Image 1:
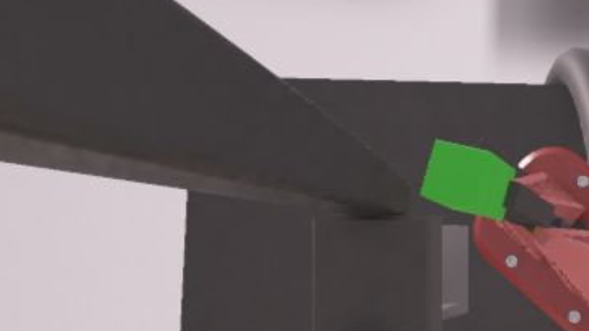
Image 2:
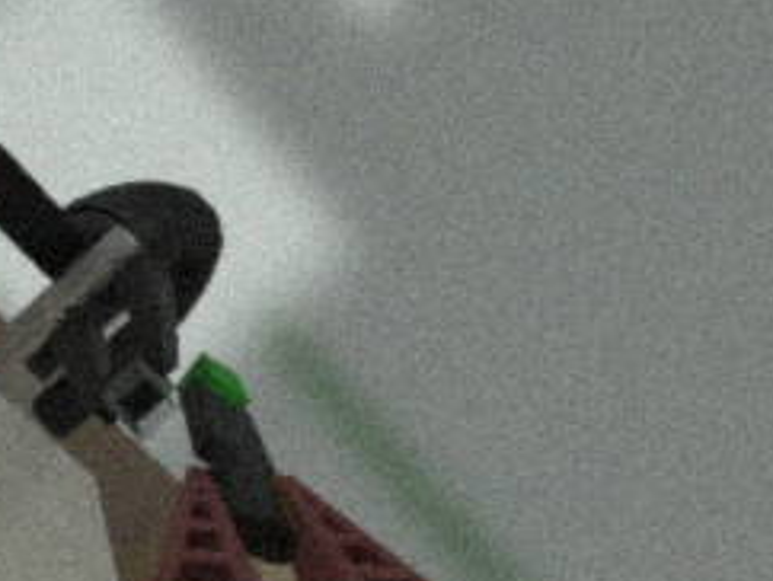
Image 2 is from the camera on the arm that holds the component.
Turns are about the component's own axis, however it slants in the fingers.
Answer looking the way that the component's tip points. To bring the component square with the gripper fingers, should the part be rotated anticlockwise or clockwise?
anticlockwise
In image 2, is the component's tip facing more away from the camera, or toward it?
away
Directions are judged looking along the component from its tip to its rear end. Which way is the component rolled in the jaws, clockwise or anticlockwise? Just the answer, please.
anticlockwise
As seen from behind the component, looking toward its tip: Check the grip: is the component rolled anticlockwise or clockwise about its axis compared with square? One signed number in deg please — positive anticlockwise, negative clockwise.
-28
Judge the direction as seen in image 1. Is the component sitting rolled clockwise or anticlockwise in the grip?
anticlockwise
